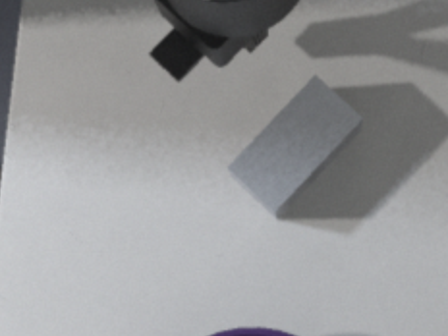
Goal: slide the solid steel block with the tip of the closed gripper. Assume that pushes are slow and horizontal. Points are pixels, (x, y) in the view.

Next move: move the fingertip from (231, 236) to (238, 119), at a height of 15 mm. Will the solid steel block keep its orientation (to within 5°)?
No.
